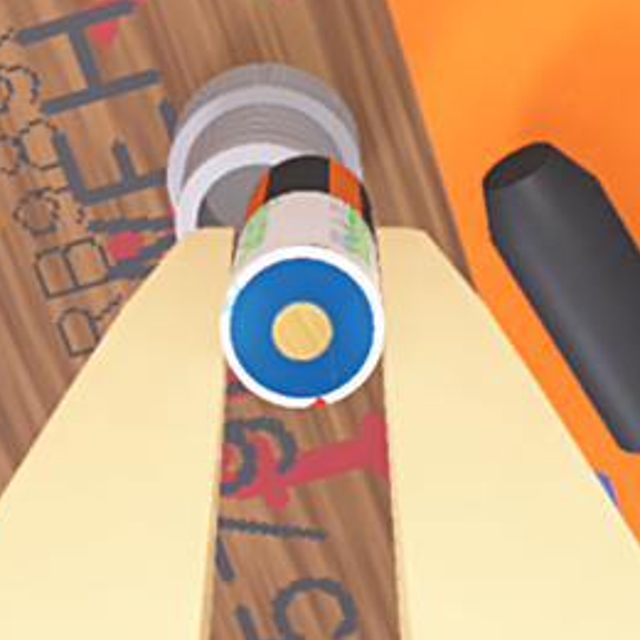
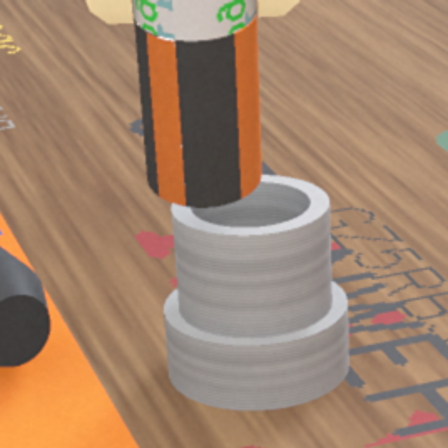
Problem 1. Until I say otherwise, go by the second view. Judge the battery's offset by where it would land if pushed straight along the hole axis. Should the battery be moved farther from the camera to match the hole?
Yes
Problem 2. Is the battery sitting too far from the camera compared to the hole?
No
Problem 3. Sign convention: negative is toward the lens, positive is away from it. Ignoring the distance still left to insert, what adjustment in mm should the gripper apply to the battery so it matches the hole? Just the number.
3.2
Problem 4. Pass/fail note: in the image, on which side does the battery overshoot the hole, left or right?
Left
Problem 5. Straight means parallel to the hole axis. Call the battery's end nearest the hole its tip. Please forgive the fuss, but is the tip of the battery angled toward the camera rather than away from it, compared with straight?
No
